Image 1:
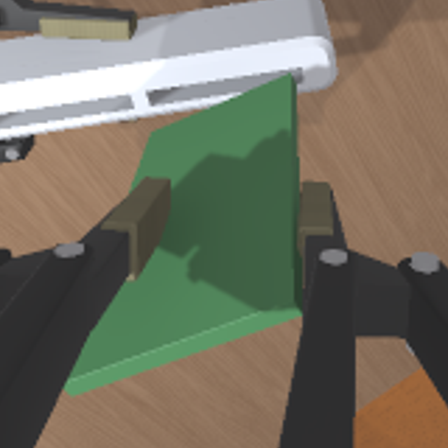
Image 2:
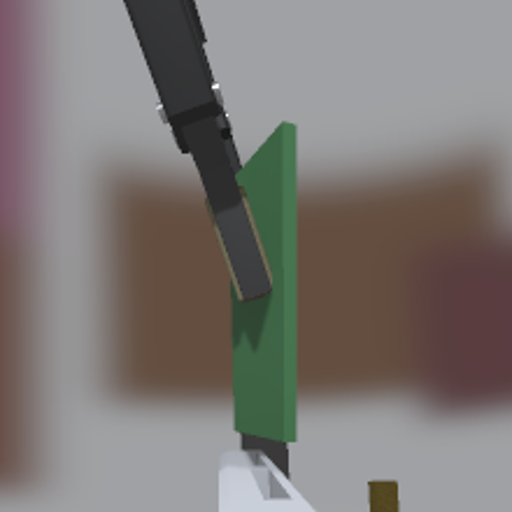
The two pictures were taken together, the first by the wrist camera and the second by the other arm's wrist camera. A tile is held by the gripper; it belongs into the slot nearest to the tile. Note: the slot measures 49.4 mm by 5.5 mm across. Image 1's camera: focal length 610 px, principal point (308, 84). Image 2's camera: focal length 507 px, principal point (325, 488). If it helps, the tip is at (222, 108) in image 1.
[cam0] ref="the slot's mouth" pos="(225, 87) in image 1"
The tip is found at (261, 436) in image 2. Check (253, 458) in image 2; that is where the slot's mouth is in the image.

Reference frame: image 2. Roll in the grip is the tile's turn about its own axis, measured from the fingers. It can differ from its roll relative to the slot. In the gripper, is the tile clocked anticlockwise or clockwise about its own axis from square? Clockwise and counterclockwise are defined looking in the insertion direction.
Anticlockwise
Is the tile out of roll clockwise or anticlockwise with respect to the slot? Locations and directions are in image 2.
Anticlockwise
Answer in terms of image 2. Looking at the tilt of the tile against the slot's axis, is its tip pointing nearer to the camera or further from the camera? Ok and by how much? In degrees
Further, 2°
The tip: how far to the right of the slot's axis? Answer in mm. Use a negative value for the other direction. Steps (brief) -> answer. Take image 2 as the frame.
Tip at (261, 436), slot at (253, 458)
Gap along the axis ≈ 7.7 mm
Pushed straight in, it lands at (262, 458)
Its miss has a component of 9.4 px to the right
Scale that way ≈ 2.9 px/mm
Offset = 9.4 / 2.9 = 3.2 mm
=> 3.2
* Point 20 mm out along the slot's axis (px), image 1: (220, 119)
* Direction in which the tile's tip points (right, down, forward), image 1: [-0.03, -0.46, 0.88]
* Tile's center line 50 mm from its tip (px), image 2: (259, 282)
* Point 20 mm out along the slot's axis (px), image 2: (251, 400)
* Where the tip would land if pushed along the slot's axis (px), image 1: (224, 96)
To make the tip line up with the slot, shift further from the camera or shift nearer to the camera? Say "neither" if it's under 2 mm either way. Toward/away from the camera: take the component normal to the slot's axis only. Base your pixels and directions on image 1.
Nearer
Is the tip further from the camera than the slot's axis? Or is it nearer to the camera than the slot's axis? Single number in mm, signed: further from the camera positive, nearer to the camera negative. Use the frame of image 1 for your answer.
3.3
